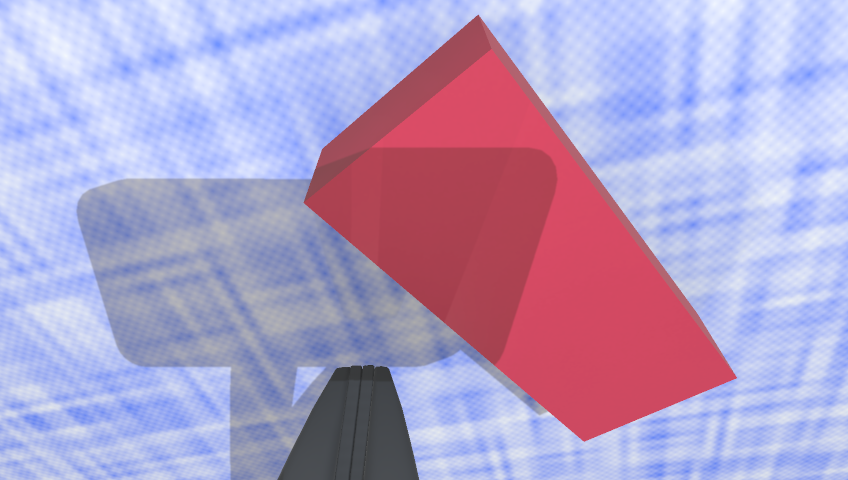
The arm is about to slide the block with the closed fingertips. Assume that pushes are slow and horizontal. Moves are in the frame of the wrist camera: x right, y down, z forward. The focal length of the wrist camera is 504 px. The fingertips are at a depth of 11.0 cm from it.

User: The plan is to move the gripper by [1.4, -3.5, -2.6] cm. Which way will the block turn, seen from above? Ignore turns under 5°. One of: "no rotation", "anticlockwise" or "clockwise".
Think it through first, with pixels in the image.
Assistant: The push goes from [364, 376] to [428, 211].
In the image, it goes mostly up.
The center of mass is at [541, 269].
The push's line passes left of the center of mass.
Pushing up, left of the center of mass, turns it clockwise.
Answer: clockwise

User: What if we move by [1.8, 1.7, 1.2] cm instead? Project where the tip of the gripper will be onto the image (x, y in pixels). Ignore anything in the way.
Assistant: [445, 431]

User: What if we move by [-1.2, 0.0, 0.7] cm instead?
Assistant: [317, 368]
